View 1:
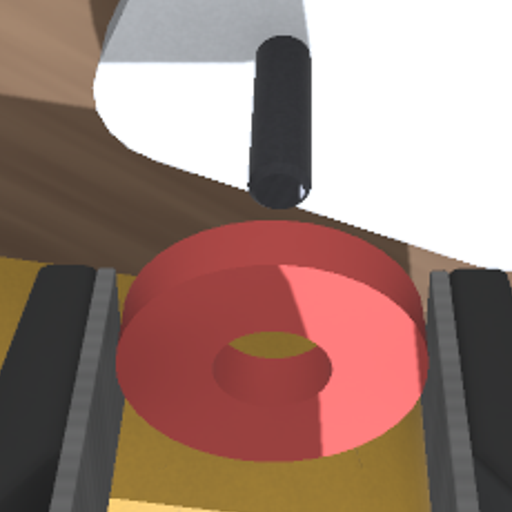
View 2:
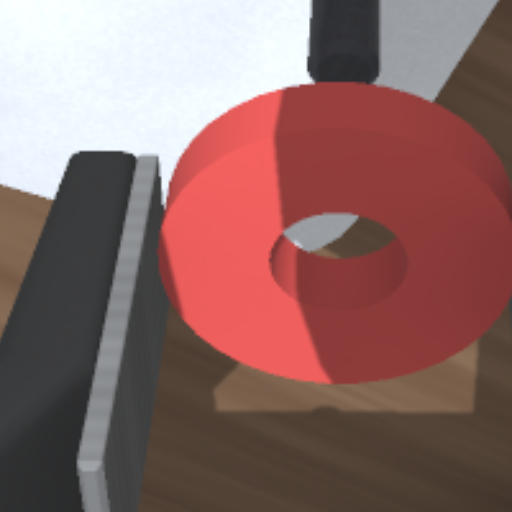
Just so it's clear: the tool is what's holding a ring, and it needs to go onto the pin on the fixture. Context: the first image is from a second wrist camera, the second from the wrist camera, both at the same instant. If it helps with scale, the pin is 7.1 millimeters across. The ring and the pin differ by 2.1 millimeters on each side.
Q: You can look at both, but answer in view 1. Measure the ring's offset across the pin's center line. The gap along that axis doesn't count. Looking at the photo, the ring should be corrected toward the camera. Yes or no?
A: Yes

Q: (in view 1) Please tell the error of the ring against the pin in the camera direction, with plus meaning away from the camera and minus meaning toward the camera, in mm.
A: +0.8 mm

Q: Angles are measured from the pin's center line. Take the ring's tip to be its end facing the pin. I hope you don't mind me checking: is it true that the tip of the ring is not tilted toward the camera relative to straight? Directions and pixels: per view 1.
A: No
